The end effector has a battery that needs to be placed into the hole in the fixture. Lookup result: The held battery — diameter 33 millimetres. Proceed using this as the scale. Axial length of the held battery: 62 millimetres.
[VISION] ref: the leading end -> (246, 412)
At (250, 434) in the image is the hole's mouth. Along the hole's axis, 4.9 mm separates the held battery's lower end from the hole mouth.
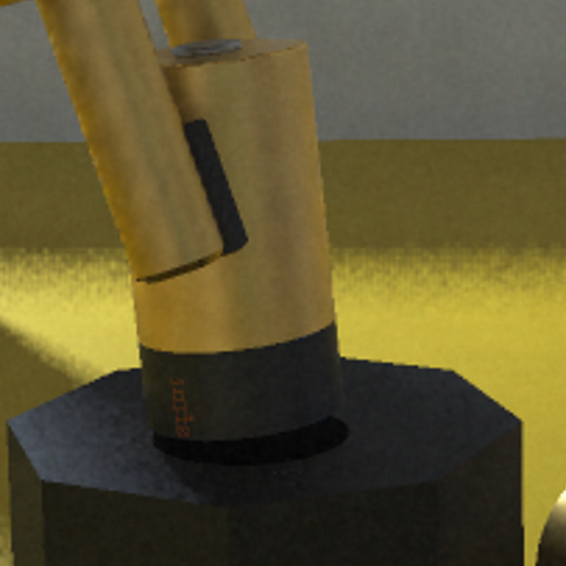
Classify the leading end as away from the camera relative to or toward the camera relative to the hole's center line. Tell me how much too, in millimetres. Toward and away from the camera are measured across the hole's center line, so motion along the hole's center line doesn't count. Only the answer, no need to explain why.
toward, 3.7 mm
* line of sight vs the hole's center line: 72.7°
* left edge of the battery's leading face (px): (147, 424)
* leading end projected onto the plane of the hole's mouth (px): (247, 440)
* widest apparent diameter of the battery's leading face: 197 px
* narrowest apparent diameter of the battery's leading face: 52 px
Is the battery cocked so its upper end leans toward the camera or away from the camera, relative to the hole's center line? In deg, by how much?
away, 1.4°
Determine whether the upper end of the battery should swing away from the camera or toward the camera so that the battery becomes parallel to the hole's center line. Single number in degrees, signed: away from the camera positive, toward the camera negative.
-1.4
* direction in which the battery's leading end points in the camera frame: [0.10, 0.99, 0.11]
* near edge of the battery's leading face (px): (246, 440)
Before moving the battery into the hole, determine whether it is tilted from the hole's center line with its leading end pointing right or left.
right
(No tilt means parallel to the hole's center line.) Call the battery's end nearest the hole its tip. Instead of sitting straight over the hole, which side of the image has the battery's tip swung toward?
Right
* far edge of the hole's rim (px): (250, 405)
